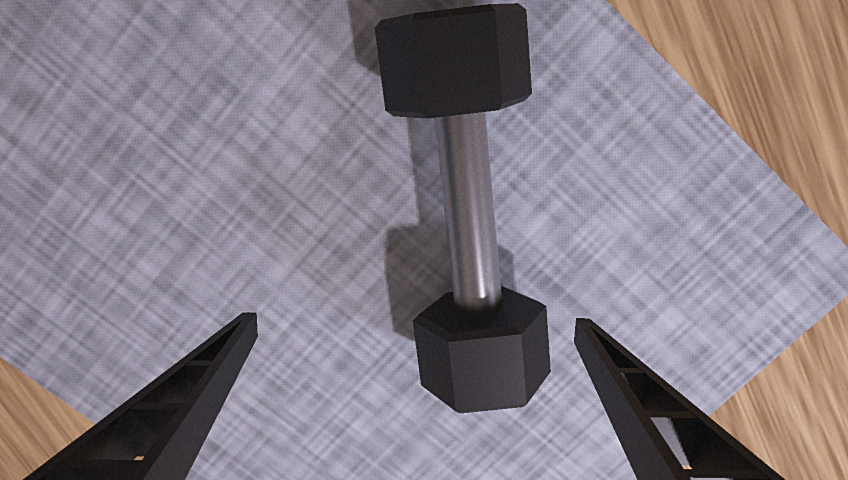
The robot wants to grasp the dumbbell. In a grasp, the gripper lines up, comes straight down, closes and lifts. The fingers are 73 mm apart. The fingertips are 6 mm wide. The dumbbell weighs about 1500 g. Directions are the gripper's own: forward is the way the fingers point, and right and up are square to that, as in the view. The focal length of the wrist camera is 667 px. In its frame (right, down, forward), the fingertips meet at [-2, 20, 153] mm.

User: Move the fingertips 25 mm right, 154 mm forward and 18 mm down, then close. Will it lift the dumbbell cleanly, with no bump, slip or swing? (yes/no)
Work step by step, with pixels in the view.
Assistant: Open fingertips: [393, 224] and [552, 227]
Their height above the table: 48 mm
Way in: clear.
Between the pads: nothing. They close 6 mm short of it.
Answer: no
